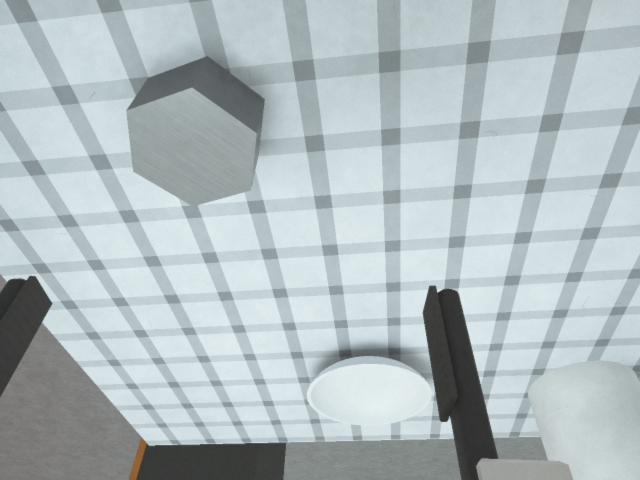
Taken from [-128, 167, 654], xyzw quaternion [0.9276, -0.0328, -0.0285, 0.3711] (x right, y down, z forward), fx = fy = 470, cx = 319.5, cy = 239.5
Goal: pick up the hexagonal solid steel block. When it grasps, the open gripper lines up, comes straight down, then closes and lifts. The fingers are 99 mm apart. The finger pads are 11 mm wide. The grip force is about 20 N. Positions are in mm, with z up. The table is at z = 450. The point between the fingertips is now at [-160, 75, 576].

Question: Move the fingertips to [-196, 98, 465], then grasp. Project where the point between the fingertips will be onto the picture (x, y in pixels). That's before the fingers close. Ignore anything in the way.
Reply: [178, 45]

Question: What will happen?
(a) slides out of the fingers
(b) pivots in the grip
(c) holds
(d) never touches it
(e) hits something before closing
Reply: d

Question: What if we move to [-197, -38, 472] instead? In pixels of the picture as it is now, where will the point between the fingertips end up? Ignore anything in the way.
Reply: [241, 282]

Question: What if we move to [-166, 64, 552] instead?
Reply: [236, 255]

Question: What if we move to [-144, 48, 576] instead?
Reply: [306, 350]

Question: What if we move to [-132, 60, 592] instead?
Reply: [344, 379]

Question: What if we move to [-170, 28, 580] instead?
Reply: [233, 395]

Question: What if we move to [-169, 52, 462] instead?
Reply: [265, 137]

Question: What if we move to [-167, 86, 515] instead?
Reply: [237, 133]
